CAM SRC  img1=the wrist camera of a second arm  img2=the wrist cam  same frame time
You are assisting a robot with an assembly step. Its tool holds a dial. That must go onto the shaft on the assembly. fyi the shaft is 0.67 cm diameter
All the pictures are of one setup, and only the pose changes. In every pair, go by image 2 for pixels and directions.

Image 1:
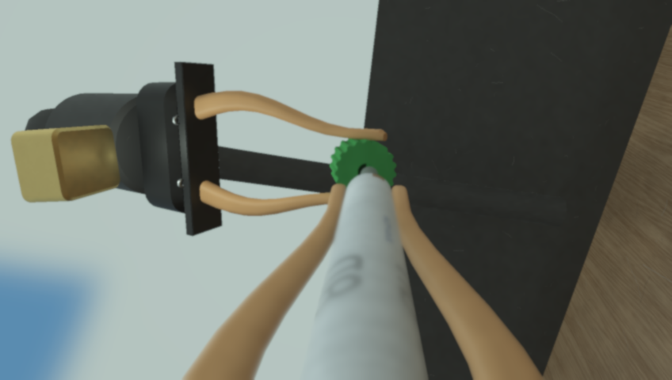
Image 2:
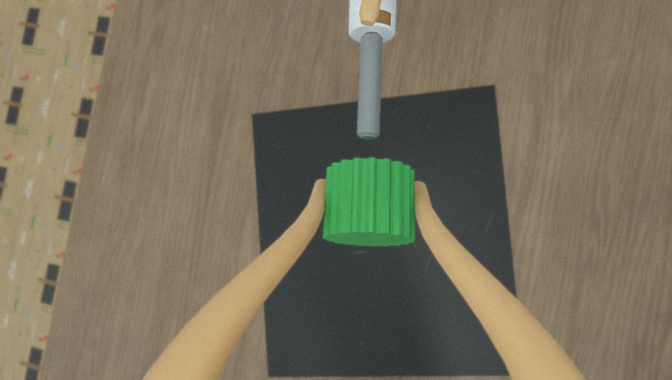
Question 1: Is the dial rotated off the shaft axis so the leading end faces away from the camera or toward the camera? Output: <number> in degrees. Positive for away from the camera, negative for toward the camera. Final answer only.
12
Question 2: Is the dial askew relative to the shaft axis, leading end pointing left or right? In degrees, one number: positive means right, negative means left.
-1

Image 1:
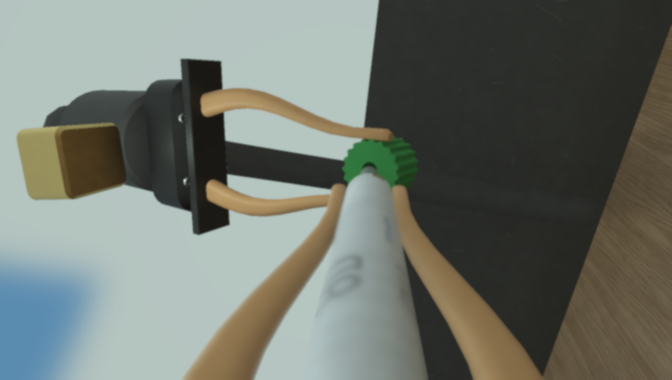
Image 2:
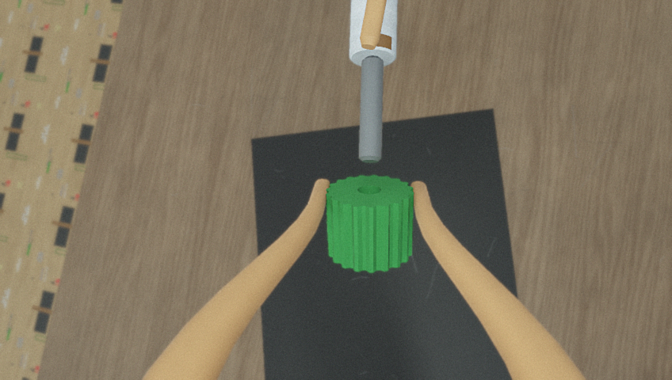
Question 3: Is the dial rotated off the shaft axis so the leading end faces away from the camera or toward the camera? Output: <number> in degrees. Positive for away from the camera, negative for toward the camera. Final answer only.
-29
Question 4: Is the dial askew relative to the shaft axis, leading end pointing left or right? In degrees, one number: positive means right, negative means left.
-2
